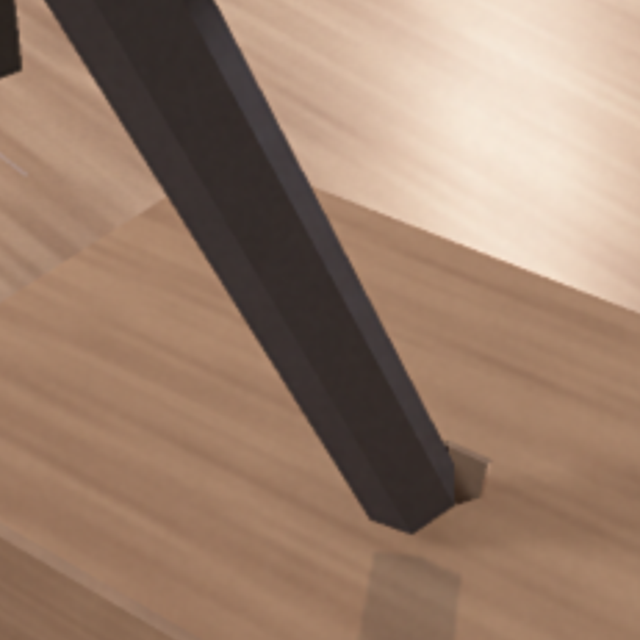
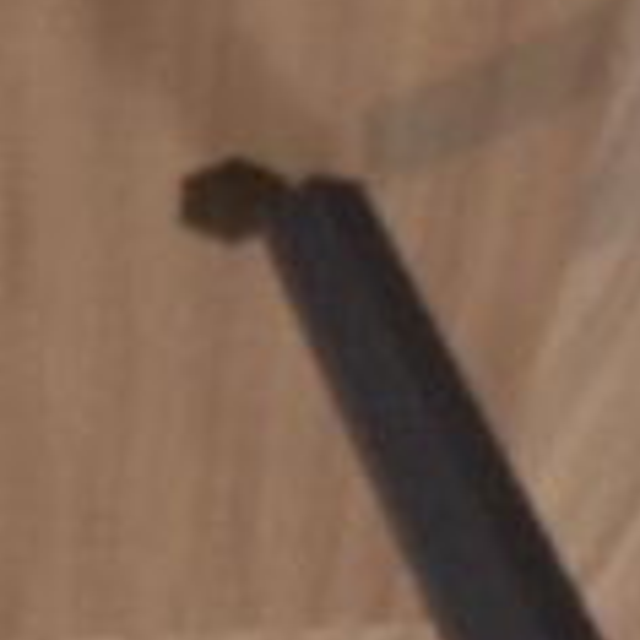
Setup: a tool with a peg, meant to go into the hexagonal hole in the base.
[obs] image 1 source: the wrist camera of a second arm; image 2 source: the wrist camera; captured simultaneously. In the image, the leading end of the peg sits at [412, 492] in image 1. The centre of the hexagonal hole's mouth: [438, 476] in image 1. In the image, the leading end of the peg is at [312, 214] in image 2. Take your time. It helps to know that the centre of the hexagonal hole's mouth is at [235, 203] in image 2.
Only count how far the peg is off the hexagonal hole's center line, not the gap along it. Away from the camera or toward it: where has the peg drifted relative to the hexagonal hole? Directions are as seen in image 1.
Toward it
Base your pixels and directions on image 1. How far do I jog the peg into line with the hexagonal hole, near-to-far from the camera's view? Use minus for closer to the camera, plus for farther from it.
+5.5 mm
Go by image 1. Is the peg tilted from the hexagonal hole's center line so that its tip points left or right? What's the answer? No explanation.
right
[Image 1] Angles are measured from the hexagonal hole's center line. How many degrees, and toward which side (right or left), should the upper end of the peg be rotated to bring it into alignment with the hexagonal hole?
13° to the right
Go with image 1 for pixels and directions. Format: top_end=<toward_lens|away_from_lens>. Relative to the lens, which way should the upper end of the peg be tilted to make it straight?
top_end=away_from_lens
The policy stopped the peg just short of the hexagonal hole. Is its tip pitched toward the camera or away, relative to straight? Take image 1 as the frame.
Its tip is pitched away from the camera.
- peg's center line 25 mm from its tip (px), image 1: [306, 305]
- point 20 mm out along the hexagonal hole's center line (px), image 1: [413, 287]
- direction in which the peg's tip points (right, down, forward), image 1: [0.26, 0.44, 0.86]
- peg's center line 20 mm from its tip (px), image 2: [413, 420]
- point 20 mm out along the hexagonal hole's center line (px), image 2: [228, 417]
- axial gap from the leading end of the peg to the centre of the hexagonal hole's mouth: 3.2 mm
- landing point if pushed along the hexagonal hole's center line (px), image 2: [311, 184]
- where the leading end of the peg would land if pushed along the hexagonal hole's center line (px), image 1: [416, 519]
